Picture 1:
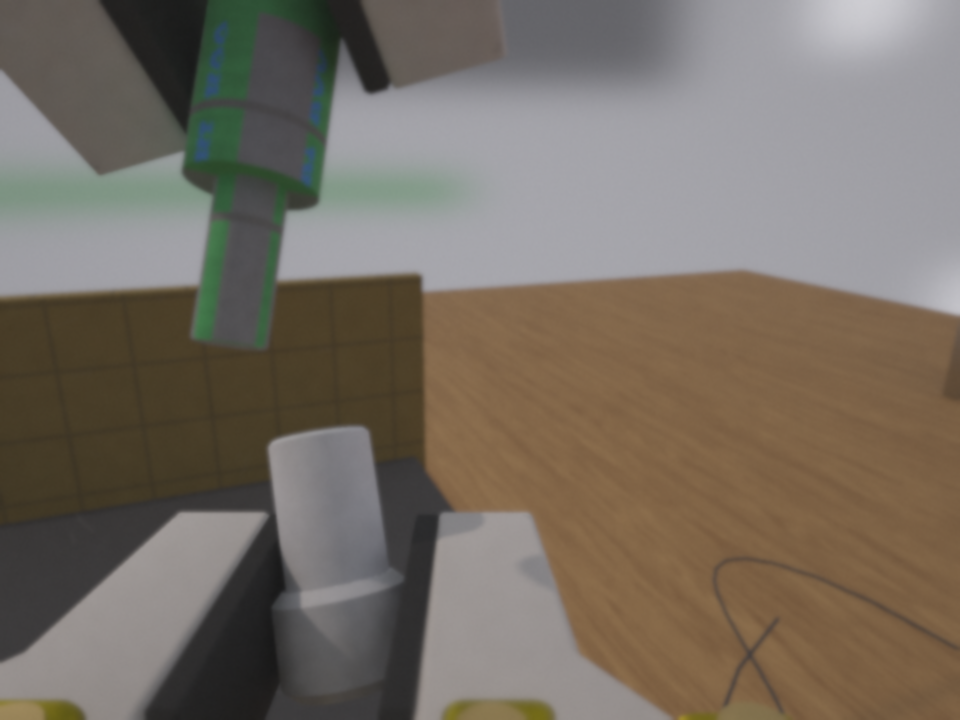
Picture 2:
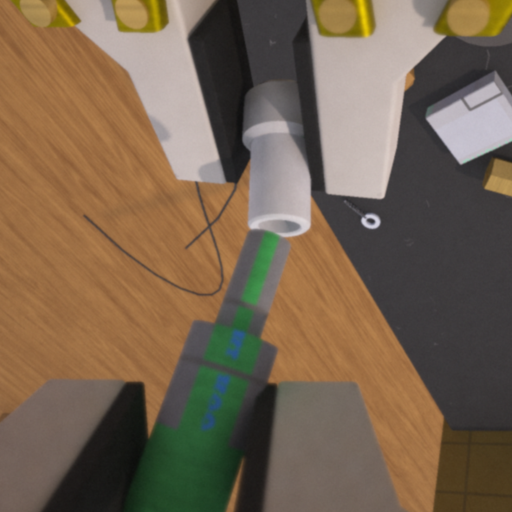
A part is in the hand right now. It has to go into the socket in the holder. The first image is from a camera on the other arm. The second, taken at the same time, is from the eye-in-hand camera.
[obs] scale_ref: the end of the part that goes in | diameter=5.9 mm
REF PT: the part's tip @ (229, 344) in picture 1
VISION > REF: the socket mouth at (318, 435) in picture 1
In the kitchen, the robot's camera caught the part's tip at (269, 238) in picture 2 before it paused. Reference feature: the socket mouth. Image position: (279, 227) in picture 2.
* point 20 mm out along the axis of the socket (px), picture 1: (293, 252)
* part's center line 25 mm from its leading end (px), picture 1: (271, 57)
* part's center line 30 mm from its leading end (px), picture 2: (187, 475)
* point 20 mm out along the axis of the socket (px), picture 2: (276, 354)
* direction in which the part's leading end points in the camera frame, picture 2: [0.30, -0.90, 0.31]
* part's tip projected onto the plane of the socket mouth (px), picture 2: (271, 189)
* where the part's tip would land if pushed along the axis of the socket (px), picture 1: (239, 429)
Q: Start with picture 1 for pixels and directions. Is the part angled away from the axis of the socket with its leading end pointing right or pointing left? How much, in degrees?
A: left, 14.5°
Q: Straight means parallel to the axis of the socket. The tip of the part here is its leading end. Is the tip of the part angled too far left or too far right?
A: Too far left
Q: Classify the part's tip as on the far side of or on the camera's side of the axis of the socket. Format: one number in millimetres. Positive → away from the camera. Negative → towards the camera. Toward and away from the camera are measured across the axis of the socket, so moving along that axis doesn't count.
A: -13.6
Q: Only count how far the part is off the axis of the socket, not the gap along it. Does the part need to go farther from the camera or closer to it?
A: Farther from the camera, by 13.6 mm.
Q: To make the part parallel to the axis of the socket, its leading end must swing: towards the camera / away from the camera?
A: towards
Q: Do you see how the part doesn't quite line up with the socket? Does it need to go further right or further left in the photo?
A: It needs to go further right.
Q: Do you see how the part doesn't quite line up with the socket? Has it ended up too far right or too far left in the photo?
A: It's ended up too far left.
